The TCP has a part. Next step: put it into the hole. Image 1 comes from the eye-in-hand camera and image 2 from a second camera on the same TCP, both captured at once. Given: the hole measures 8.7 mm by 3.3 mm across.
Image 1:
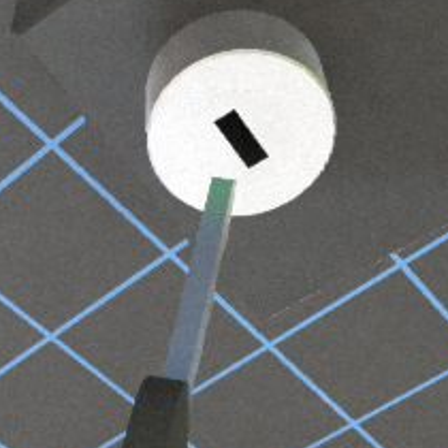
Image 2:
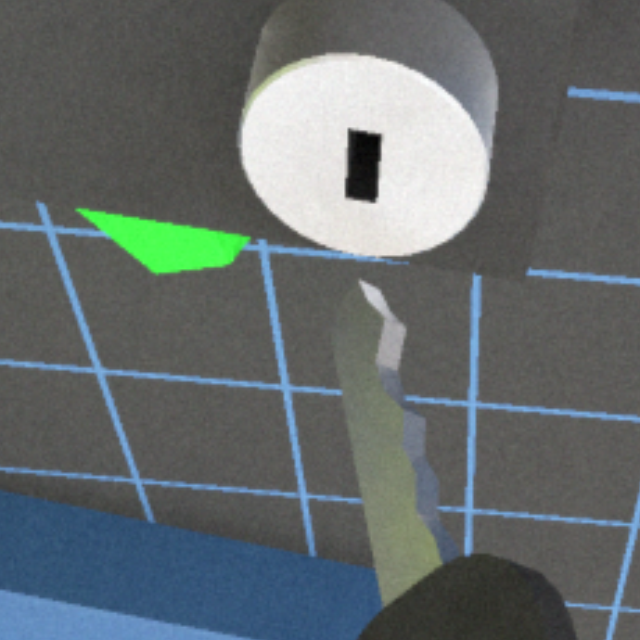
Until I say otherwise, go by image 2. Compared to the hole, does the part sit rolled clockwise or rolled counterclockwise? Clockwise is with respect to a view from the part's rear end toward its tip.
clockwise
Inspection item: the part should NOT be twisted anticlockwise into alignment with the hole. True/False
False
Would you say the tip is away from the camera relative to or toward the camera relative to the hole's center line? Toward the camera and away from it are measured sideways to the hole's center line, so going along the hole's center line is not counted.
away
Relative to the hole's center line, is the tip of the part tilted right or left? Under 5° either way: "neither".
left
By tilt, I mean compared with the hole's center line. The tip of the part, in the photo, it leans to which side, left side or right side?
left
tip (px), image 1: [225, 185]
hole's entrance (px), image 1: [241, 139]
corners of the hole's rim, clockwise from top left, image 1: [212, 121], [234, 108], [269, 156], [248, 169]
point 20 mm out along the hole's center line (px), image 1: [256, 231]
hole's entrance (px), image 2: [363, 166]
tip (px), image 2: [361, 292]
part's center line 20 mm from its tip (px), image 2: [397, 463]
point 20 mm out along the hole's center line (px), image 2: [335, 324]
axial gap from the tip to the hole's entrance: 13.0 mm
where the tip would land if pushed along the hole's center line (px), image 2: [377, 193]
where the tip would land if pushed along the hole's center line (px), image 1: [218, 128]
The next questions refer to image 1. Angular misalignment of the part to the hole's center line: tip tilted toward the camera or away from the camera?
toward
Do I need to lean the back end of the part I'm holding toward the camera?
Yes.
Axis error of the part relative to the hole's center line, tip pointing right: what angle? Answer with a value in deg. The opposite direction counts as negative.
14
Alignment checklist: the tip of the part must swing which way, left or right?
left
